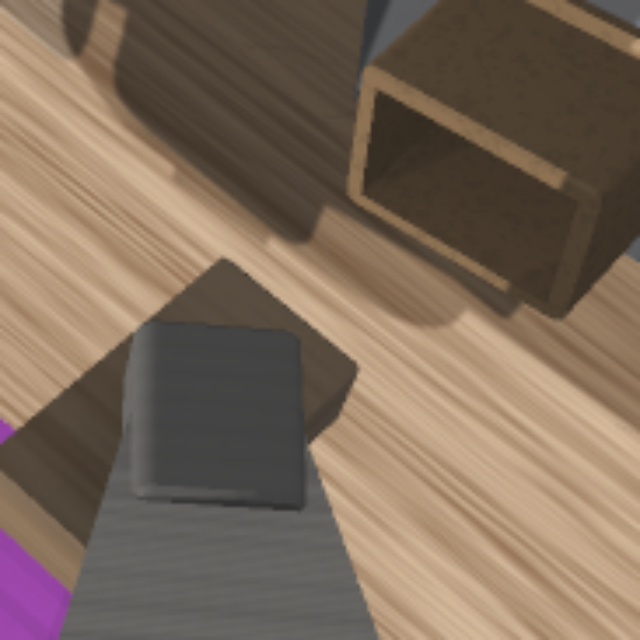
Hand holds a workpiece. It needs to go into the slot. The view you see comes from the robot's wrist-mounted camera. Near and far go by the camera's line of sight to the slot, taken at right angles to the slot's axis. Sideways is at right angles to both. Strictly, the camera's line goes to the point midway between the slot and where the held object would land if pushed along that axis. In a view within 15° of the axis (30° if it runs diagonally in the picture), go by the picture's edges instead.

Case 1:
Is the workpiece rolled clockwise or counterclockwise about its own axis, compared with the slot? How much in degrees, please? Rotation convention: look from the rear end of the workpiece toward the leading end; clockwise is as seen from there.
clockwise, 9°
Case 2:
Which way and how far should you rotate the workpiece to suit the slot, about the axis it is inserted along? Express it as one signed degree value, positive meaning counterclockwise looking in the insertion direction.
+9°
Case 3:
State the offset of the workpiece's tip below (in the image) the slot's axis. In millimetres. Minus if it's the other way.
-2.4
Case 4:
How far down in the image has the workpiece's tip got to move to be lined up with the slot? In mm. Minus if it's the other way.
+2.4
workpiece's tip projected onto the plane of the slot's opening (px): [439, 183]
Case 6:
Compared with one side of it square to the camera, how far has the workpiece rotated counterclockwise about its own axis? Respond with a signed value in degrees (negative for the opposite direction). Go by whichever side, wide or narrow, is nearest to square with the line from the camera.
+16
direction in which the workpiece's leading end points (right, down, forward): [0.68, -0.61, 0.41]
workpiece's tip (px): [287, 332]
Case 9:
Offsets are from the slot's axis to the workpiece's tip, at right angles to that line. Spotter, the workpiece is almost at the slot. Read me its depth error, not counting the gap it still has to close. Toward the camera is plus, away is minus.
-1.0 mm
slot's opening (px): [462, 197]
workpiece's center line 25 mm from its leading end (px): [88, 510]
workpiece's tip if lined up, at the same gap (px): [311, 348]
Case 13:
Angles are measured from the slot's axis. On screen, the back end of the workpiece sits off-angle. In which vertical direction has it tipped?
Up
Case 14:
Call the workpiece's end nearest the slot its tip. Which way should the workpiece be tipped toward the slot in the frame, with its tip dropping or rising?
rising
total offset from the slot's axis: 2.6 mm
